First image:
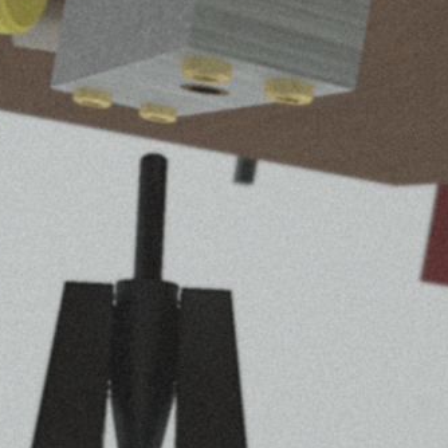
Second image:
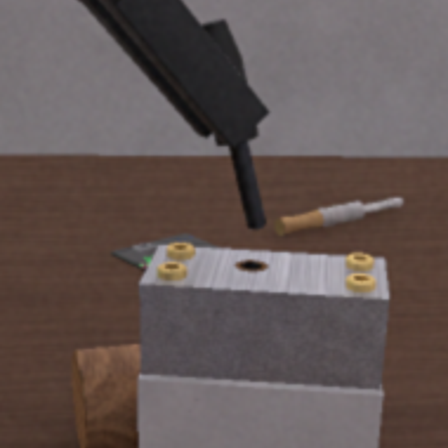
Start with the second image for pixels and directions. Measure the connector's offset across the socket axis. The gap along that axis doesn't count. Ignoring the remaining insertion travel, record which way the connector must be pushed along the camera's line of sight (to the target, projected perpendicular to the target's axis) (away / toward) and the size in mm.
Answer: Away, 5 mm
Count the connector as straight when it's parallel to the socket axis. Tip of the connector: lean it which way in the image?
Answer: Left
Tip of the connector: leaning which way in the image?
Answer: Right
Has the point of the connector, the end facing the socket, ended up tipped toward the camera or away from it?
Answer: Toward the camera
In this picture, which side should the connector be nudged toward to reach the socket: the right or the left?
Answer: It should be nudged toward the left.
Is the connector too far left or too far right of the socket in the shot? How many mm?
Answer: Right, 1 mm
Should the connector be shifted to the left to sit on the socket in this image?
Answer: Yes
